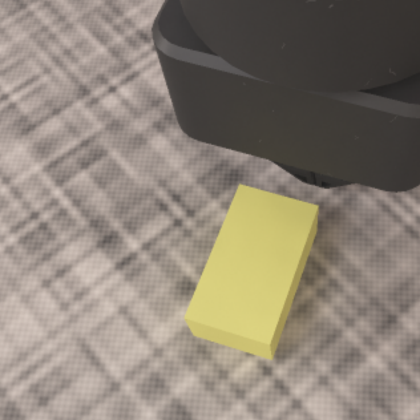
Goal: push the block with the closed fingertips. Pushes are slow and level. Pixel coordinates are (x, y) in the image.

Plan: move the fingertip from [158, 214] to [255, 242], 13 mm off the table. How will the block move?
It slides, and turns clockwise by about 25° (seen from above).

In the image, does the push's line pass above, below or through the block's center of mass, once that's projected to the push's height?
Above it

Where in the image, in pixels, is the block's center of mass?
[255, 271]

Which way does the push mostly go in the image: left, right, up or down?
right
